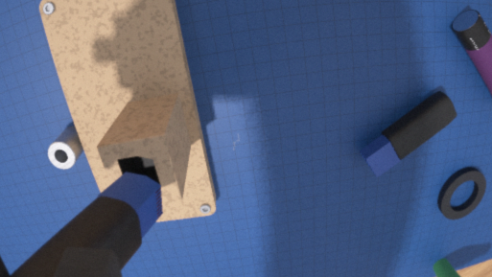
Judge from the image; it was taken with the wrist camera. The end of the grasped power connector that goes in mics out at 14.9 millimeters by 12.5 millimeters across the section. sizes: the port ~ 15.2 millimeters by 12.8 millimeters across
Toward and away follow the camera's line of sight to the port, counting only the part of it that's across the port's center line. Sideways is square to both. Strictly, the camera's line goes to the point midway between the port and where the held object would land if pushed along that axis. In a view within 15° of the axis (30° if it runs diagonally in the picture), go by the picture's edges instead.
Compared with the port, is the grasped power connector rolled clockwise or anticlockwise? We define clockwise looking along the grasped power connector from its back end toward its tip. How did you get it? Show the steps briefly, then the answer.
Across its tip, its midline runs from (128, 191) to (162, 199)
Matched to the port, that would run from (129, 195) to (161, 196)
So it's rolled about 11° clockwise
=> Clockwise

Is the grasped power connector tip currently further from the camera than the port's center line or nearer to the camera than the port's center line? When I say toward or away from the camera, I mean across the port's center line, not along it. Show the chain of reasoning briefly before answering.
Tip at (144, 195), port at (139, 175)
Gap along the axis ≈ 12.7 mm
Pushed straight in, it lands at (151, 175)
Its miss has a component of 4.0 px nearer to the camera
Scale that way ≈ 2.36 px/mm
Offset = 4.0 / 2.36 = 1.7 mm
=> Nearer

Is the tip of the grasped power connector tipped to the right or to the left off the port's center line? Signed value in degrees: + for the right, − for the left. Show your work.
Tip at (144, 195)
20 mm back along its center line: (111, 230)
If it were straight, that would be at (132, 236)
The difference has a component of 22.3 px to the left
At about 3.6 px/mm, that's 22.3 / 3.6 = 6.2 mm
Its back end leans asin(6.2 / 20) = 18° that way, so its tip points to the right
=> 18
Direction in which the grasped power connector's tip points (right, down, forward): [0.30, -0.43, 0.85]
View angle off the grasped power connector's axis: 43 degrees
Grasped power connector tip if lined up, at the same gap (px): (132, 195)
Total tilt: 18 degrees
